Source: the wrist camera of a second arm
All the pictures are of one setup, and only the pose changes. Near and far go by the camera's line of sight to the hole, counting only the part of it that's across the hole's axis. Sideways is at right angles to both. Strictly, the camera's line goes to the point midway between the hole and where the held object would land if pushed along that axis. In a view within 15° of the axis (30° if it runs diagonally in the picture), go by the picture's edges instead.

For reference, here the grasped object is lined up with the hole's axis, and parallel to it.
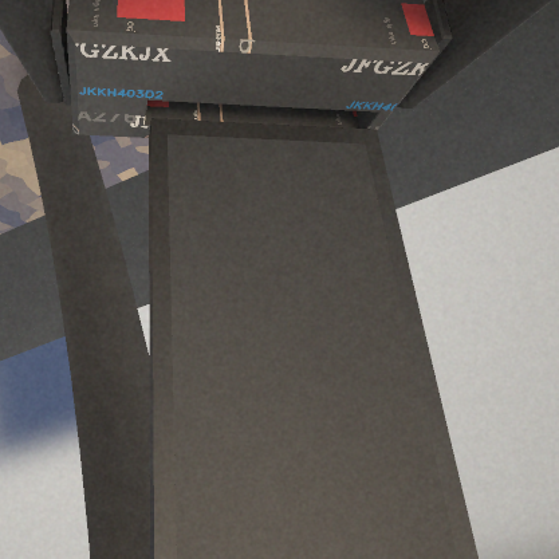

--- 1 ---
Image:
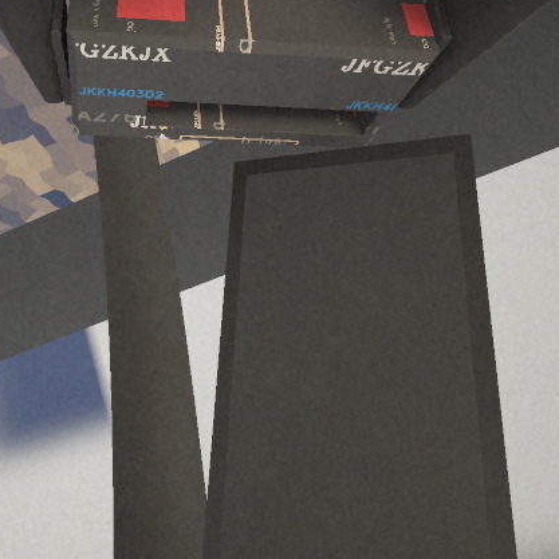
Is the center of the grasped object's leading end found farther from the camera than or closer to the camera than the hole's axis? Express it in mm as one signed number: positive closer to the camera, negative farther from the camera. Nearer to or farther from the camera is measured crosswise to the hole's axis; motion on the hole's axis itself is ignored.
-15.3
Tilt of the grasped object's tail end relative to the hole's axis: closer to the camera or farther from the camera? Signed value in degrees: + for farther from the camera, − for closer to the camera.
1.3
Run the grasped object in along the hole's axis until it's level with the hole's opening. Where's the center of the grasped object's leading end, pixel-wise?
(338, 136)

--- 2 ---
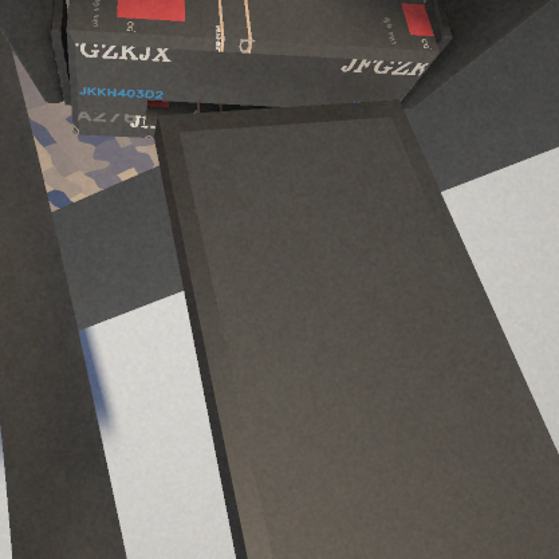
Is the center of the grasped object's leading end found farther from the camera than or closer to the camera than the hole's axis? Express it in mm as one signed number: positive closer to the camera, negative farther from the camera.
11.6
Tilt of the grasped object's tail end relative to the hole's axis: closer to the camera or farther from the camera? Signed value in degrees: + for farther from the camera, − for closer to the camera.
3.5
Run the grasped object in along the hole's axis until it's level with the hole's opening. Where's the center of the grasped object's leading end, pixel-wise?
(272, 86)

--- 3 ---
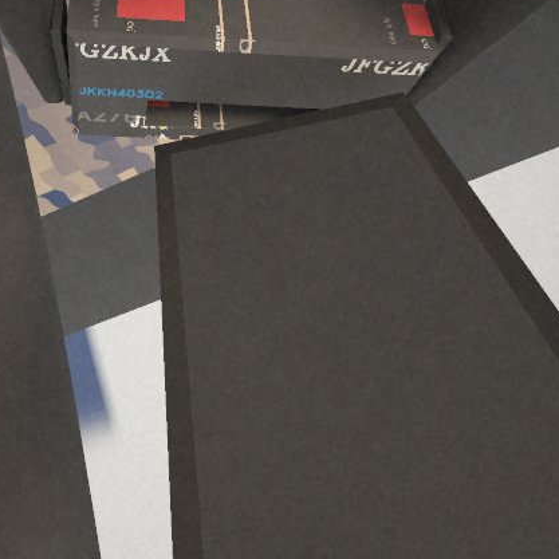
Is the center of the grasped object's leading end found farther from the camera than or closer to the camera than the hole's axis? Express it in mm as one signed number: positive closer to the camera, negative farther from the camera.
7.1
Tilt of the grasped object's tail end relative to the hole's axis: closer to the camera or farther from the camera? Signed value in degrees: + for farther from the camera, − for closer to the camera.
-18.1
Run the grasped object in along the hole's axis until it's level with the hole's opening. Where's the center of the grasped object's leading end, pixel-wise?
(270, 99)
